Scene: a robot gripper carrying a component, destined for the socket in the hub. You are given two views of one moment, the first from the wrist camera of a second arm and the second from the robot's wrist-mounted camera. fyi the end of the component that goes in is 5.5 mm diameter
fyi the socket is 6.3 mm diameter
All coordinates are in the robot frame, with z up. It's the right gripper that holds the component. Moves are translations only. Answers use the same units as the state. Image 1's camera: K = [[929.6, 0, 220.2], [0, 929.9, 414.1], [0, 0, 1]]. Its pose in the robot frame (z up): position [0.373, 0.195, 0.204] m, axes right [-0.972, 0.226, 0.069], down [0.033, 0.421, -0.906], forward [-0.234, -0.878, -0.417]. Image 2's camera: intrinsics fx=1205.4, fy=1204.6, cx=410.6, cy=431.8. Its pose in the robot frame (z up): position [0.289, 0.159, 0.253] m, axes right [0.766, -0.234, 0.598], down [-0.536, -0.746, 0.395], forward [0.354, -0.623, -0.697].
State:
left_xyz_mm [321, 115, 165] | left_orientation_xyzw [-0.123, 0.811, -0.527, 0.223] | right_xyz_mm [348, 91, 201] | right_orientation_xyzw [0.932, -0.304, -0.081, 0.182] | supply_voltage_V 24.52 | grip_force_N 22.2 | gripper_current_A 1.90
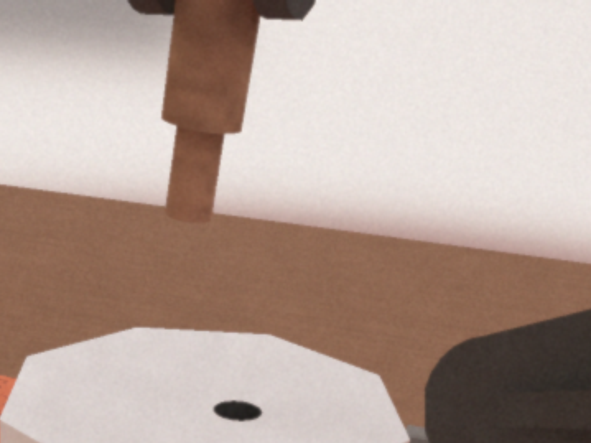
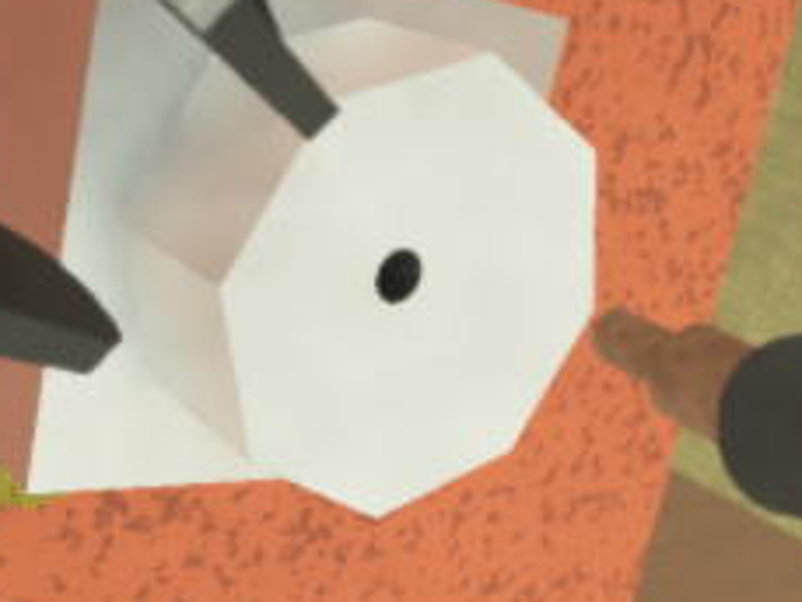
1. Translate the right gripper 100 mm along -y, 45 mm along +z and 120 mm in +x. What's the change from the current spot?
[120, -100, 45]
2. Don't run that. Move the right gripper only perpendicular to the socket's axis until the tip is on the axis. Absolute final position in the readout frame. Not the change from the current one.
[341, 93, 201]
